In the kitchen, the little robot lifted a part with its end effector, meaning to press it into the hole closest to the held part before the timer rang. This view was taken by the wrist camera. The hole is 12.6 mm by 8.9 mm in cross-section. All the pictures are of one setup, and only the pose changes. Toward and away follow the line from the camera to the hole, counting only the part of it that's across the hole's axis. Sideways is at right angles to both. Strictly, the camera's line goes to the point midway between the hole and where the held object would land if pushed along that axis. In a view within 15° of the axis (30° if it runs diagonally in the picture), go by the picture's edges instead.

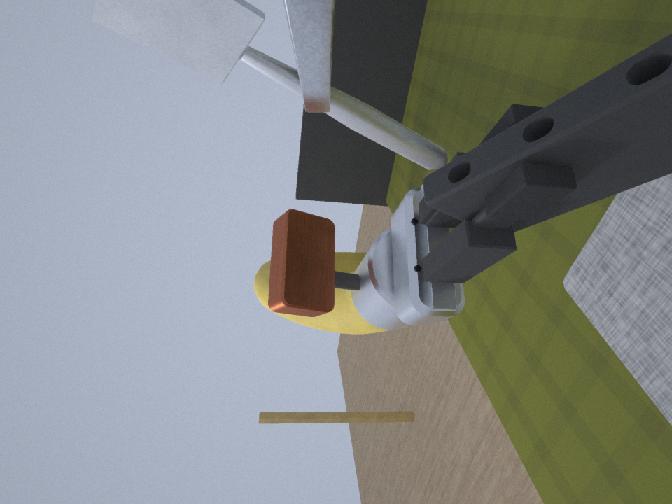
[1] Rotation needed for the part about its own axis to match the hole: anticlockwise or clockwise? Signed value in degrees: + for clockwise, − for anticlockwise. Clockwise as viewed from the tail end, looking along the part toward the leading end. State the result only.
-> 0
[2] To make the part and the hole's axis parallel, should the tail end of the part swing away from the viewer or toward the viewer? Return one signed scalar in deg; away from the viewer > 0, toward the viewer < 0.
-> 0
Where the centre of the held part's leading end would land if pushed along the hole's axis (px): (459, 172)
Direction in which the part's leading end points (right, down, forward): [0.79, 0.24, 0.56]

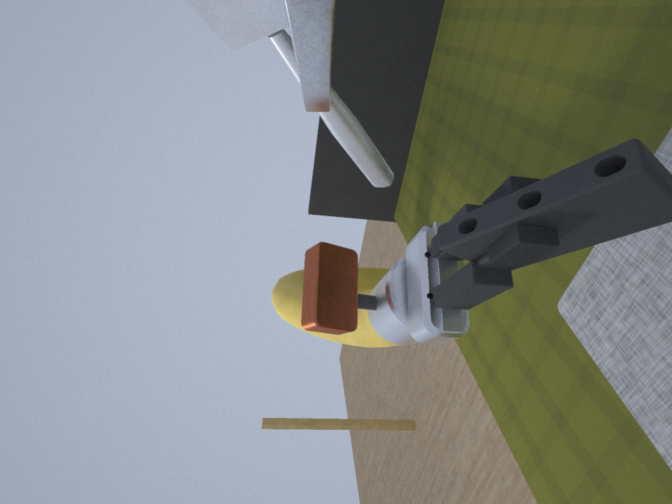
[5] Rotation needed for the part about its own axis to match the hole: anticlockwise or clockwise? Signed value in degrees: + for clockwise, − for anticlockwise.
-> 0
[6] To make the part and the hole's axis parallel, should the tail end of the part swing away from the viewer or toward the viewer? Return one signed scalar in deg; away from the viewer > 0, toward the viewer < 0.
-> +22
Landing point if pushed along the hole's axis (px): (468, 222)
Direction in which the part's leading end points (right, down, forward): [0.44, 0.32, 0.84]

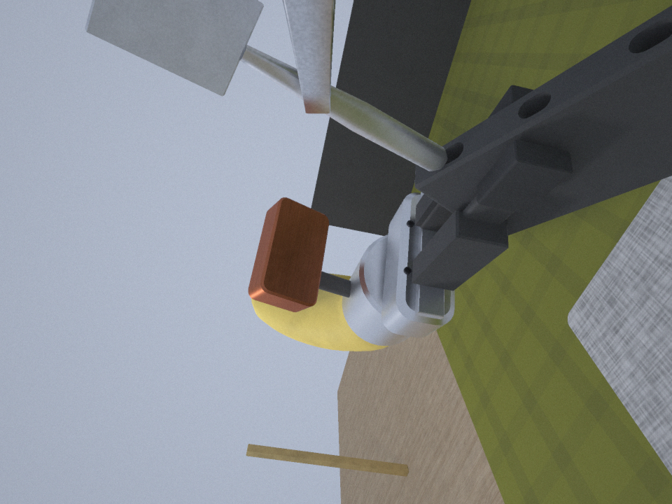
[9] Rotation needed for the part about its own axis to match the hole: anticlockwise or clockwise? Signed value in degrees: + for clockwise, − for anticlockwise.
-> +32
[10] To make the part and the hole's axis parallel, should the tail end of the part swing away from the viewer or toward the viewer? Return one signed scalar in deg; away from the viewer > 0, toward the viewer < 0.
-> +7
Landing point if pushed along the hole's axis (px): (442, 163)
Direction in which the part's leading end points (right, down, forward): [0.79, 0.24, 0.56]
